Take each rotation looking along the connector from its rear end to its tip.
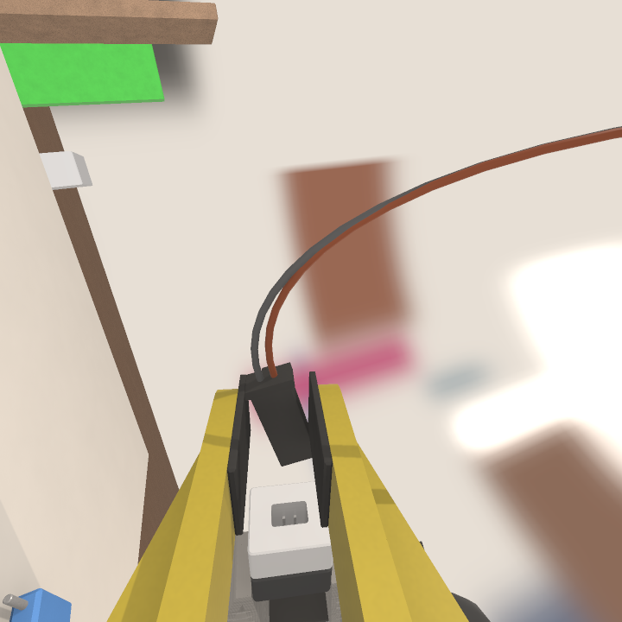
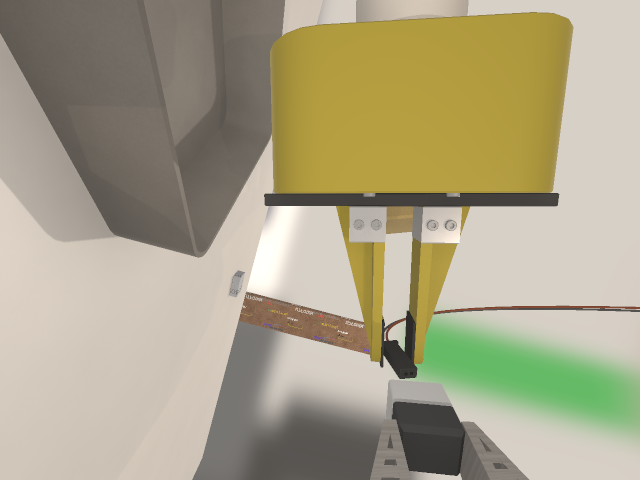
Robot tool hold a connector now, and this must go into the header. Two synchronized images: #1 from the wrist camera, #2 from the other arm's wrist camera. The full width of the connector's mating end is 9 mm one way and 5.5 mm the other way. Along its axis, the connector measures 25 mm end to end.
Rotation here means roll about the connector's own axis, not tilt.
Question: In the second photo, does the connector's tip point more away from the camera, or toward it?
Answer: Toward

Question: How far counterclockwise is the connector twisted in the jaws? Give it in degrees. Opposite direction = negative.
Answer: +2

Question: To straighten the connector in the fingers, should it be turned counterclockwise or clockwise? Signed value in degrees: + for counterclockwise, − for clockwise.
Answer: -2
